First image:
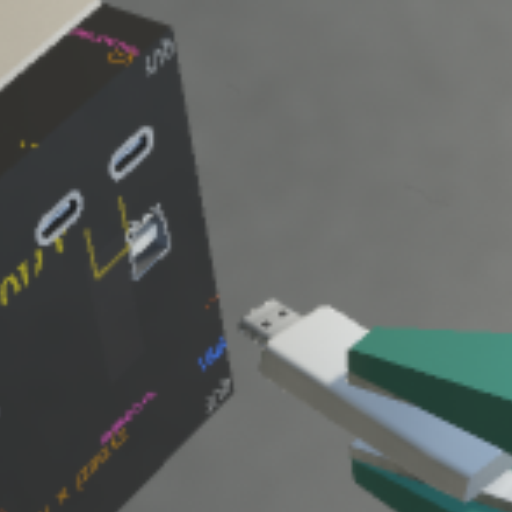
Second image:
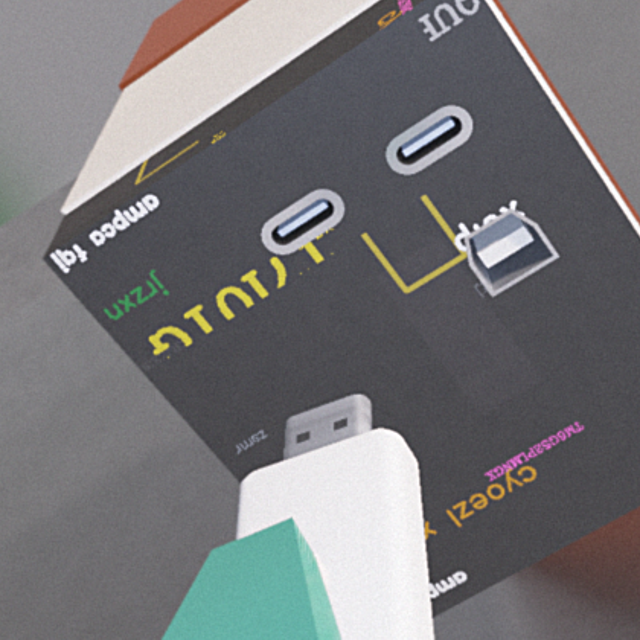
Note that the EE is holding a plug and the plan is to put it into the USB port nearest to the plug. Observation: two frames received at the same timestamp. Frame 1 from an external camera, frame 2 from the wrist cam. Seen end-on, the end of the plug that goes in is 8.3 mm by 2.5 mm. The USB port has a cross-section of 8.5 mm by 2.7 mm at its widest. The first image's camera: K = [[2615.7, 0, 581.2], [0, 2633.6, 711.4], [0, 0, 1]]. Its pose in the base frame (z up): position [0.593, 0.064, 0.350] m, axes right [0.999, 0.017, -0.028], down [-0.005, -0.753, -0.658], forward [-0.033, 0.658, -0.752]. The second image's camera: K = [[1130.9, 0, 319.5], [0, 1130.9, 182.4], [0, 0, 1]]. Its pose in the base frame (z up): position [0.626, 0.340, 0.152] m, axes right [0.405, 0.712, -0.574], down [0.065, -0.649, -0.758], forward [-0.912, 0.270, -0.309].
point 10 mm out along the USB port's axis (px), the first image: (113, 239)
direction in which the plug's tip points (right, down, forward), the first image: [-0.79, -0.53, 0.29]
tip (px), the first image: (255, 314)

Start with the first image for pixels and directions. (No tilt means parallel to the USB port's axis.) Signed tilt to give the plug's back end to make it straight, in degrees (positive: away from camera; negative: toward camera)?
-2°

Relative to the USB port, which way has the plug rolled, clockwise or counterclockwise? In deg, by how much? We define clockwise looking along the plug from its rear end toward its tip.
clockwise, 9 degrees

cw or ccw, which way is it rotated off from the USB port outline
cw

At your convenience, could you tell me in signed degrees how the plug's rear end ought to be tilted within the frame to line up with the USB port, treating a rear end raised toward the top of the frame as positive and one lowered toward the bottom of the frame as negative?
+11°

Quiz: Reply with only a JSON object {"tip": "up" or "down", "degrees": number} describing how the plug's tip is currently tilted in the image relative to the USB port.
{"tip": "up", "degrees": 11}
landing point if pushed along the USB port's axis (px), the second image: (324, 248)
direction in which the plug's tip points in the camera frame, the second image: [0.00, -0.55, 0.84]
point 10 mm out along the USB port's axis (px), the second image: (301, 259)
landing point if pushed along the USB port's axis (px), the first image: (65, 241)

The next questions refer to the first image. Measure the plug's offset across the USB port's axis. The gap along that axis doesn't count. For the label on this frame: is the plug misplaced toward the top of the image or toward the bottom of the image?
Bottom

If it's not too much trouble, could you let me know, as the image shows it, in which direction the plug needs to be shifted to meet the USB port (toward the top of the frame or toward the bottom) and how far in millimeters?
Toward the top of the frame, 3 mm
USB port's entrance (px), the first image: (59, 218)
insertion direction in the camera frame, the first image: [-0.86, -0.36, 0.35]
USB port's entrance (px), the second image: (302, 222)
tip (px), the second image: (327, 413)

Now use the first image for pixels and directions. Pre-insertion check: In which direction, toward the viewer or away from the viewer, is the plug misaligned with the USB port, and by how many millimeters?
Away from the viewer, 3 mm

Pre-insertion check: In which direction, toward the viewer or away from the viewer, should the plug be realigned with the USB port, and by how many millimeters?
Toward the viewer, 3 mm
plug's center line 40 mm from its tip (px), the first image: (472, 455)
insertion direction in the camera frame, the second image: [0.00, -0.37, 0.93]
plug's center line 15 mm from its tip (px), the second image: (328, 548)

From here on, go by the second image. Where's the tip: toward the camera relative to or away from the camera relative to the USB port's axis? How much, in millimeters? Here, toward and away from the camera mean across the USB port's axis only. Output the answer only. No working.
away, 3 mm

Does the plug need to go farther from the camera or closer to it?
Closer to the camera, by 3 mm.
